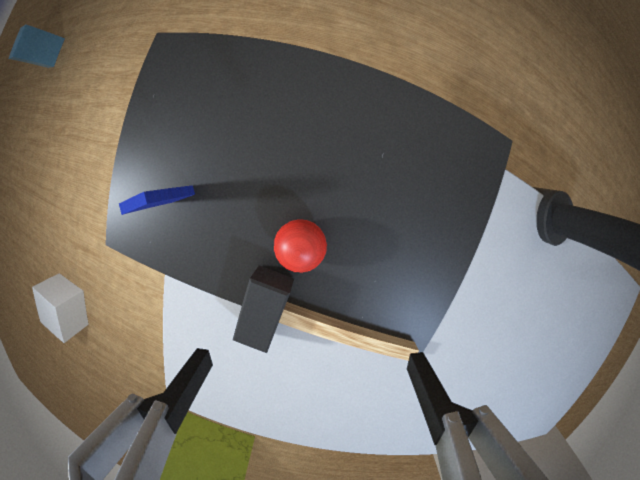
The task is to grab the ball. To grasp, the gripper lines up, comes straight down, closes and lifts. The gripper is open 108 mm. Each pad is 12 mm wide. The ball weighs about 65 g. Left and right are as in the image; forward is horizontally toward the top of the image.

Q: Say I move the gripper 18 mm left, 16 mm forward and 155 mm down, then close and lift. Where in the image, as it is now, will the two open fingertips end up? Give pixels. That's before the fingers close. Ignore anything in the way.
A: (250, 250) and (350, 250)

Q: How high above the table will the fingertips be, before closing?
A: 48 mm

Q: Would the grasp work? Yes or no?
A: No

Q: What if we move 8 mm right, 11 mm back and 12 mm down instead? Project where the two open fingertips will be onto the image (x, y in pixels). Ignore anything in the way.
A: (233, 360) and (411, 361)

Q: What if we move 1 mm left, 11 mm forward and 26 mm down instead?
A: (221, 318) and (397, 321)
